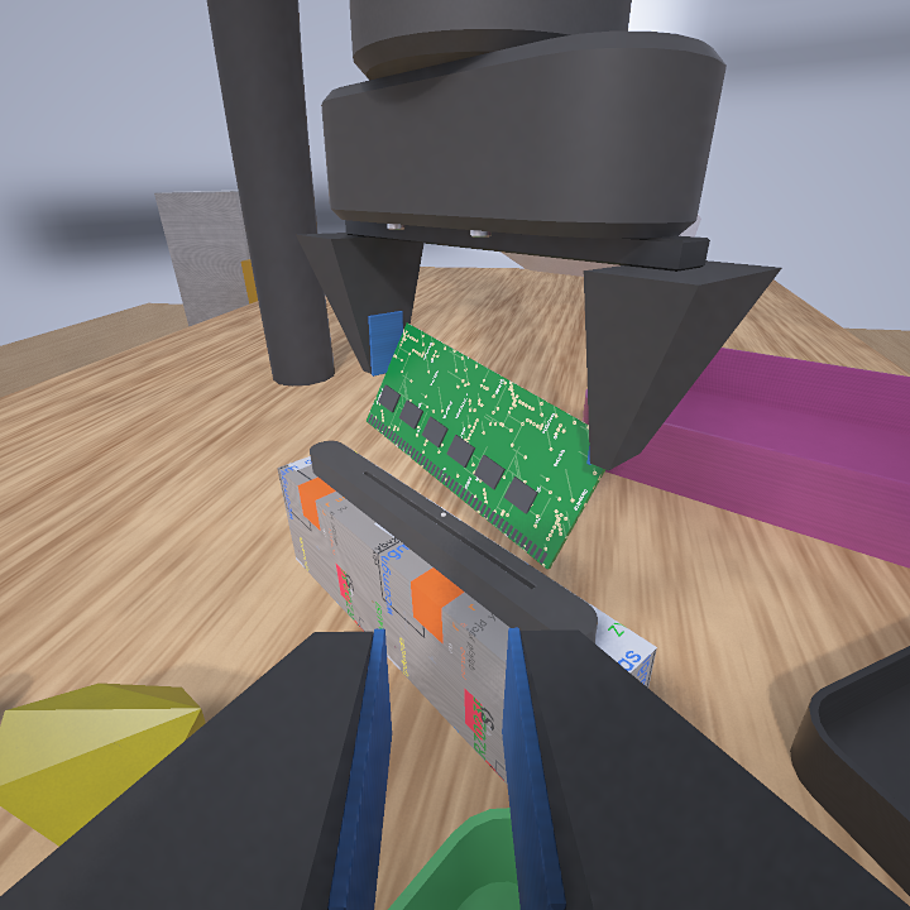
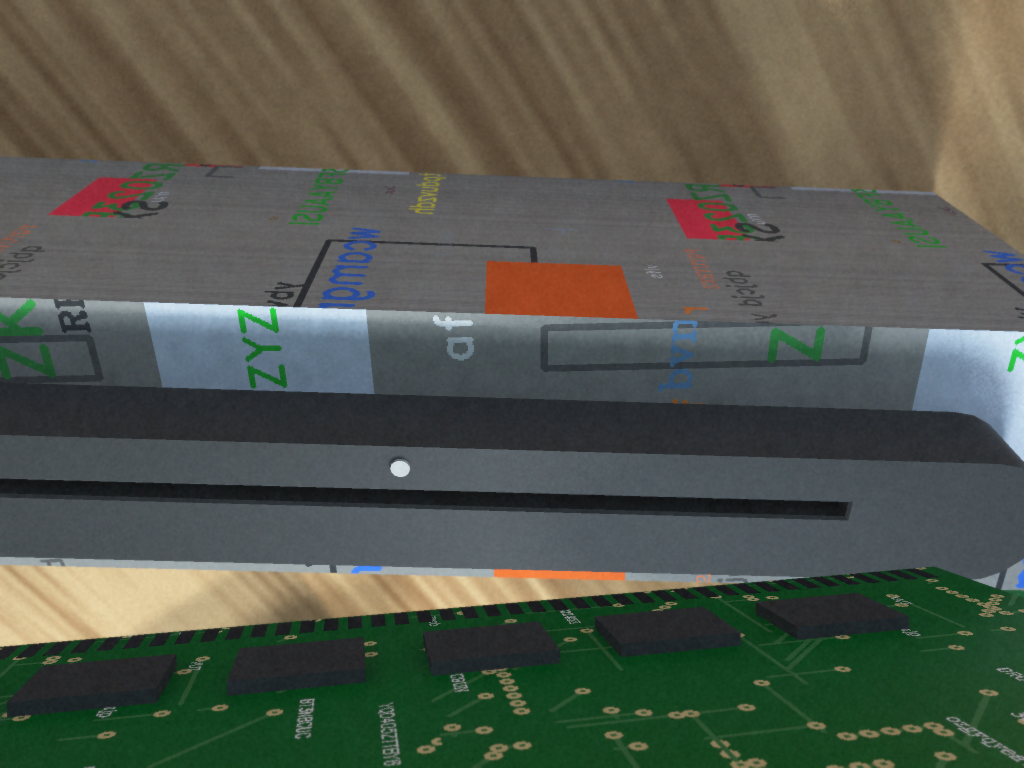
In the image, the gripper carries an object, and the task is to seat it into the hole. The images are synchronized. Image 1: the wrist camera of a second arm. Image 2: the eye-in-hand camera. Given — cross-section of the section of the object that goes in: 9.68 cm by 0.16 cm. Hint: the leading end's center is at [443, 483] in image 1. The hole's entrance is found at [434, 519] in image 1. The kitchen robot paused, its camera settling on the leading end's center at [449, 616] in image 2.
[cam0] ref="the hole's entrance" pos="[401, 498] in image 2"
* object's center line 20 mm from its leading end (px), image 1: [468, 432]
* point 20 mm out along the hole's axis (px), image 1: [432, 472]
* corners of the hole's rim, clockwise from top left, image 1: [365, 474], [369, 472], [530, 581], [526, 584]
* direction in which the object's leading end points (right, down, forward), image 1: [-0.41, 0.87, 0.26]
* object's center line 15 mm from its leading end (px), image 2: [470, 671]
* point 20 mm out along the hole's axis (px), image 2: [379, 630]
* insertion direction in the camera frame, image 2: [-0.01, -0.47, 0.88]
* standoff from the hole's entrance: 17.9 mm
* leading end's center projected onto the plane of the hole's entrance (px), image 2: [457, 500]
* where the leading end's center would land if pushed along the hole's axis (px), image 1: [445, 526]
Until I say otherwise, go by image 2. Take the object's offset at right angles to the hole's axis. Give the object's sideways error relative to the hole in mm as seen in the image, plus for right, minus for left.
+6.0 mm
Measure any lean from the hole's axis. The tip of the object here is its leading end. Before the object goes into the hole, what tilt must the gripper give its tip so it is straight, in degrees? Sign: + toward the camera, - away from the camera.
+28°
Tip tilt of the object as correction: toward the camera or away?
As correction, the tip should be tilted 28° toward the camera.
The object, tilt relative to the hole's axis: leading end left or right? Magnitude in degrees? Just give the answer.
6 degrees left
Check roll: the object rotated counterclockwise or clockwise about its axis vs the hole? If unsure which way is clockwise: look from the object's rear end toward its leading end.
counterclockwise
